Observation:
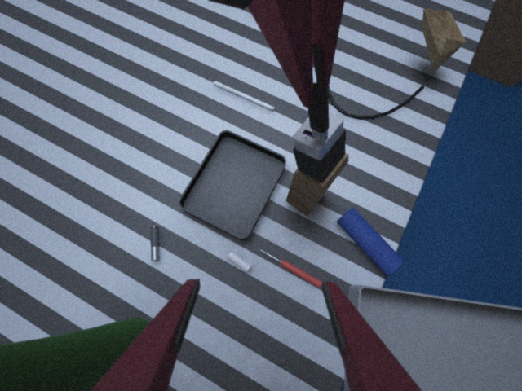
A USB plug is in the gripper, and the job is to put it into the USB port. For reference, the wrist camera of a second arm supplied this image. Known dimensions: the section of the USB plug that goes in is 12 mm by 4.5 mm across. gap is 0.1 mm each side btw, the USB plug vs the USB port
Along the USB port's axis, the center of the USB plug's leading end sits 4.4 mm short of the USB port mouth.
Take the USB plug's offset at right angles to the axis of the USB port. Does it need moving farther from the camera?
Yes.

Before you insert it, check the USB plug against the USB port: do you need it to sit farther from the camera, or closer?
Farther

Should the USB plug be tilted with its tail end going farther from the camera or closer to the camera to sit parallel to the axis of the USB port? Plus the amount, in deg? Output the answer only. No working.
1.1° closer

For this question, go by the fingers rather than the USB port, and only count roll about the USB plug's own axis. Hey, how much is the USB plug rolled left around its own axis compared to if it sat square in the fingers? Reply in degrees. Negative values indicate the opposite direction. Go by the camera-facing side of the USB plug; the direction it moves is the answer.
0.0
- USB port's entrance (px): (309,133)
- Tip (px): (320,137)
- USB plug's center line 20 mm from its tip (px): (318,119)
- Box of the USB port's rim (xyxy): [302, 129, 317, 138]
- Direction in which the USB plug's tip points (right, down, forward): [0.23, 0.47, 0.85]
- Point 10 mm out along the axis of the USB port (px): (308,125)
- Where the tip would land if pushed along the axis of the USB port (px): (320,141)
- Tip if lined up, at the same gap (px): (309,130)
